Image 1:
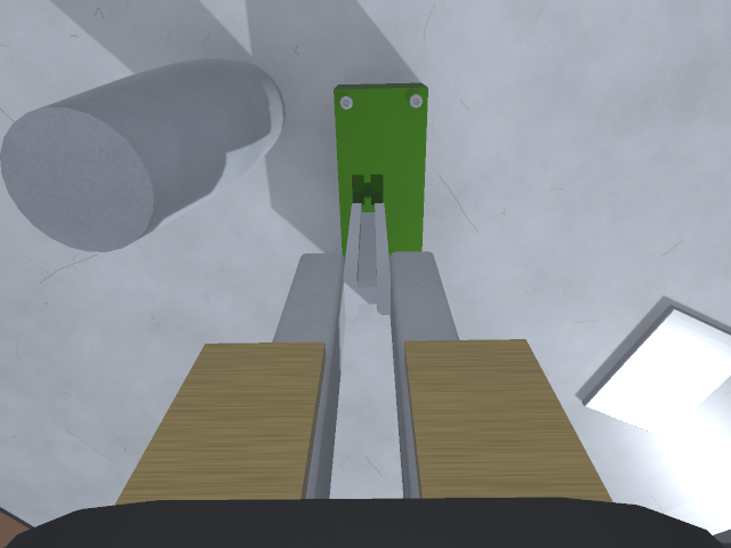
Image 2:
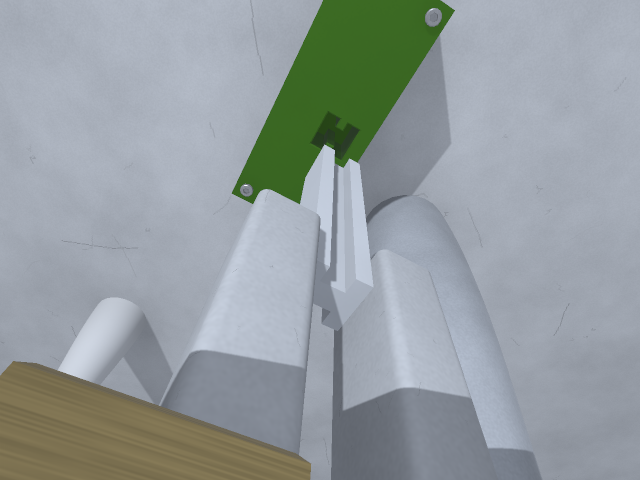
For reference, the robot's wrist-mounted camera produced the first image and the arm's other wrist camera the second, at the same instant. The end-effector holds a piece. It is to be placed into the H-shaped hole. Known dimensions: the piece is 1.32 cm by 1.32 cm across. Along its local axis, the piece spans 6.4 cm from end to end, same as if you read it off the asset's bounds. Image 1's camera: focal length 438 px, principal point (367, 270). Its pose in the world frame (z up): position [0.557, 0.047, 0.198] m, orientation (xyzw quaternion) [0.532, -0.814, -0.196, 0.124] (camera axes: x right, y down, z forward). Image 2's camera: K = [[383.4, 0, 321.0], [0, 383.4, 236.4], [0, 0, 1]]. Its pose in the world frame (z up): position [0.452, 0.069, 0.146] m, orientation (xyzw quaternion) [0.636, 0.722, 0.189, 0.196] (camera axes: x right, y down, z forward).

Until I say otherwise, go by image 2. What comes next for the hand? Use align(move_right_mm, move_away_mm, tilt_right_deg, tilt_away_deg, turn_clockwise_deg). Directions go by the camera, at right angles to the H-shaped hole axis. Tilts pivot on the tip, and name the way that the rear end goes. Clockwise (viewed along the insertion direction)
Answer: align(0.4, 0.7, 0, 0, 0)
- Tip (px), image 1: (368, 218)
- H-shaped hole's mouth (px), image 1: (367, 190)
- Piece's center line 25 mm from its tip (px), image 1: (368, 242)
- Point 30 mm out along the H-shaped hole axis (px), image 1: (366, 210)
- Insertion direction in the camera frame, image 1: [0.01, -0.45, 0.89]
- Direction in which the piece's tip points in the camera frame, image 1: [0.01, -0.45, 0.89]
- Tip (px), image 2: (332, 170)
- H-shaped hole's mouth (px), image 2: (334, 137)
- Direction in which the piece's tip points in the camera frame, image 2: [0.04, -0.52, 0.85]
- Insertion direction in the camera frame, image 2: [0.04, -0.52, 0.85]
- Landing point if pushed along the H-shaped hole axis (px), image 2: (333, 135)
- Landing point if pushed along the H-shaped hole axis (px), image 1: (368, 190)
